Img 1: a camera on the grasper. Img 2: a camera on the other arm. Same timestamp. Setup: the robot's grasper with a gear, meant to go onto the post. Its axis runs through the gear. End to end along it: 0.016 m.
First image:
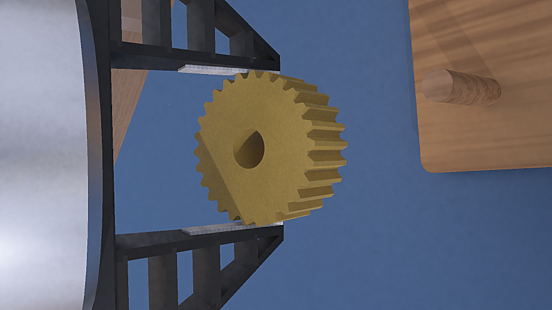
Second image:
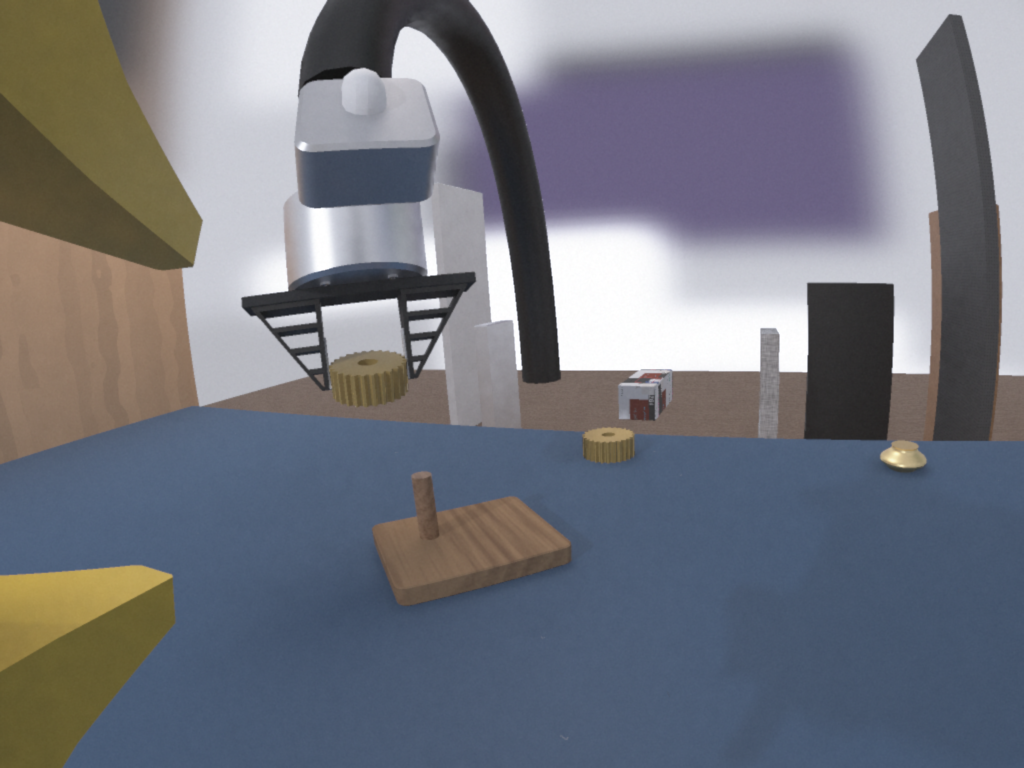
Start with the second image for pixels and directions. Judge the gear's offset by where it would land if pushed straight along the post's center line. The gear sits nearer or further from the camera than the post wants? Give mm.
Further, 23 mm.

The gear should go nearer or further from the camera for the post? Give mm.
Nearer, 23 mm.

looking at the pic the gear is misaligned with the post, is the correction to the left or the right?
to the right

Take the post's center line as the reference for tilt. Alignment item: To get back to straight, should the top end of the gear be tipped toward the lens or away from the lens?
The top end should be tipped 12° away from the lens.

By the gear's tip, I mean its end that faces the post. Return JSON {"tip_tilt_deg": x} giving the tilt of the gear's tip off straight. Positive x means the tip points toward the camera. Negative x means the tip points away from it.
{"tip_tilt_deg": -12}

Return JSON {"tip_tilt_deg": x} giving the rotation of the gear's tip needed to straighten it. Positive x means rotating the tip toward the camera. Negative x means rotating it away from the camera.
{"tip_tilt_deg": 12}

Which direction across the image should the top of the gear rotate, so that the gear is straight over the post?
Left

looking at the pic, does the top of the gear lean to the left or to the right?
right

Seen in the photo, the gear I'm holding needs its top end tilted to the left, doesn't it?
Yes
